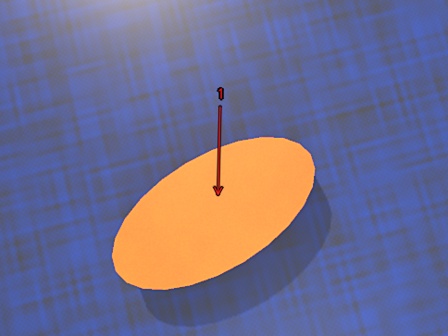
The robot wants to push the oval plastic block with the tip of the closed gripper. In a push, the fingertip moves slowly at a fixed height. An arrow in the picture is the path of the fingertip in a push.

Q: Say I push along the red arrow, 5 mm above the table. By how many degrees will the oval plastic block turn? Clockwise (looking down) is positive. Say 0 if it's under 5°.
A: 0

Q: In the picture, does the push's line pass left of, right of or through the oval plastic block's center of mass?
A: Through it

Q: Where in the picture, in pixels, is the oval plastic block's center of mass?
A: (217, 212)

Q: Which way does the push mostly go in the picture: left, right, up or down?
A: down

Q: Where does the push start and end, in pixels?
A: From (220, 106) to (218, 194)
